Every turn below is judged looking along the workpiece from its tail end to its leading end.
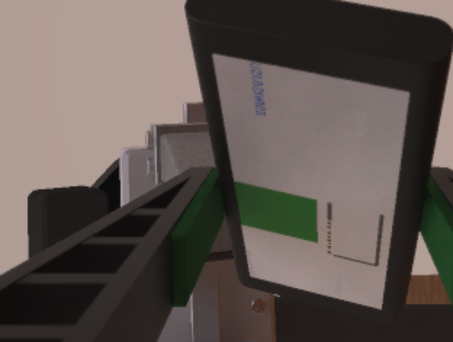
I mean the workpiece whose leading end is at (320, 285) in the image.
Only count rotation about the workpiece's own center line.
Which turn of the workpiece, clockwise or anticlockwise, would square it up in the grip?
Anticlockwise
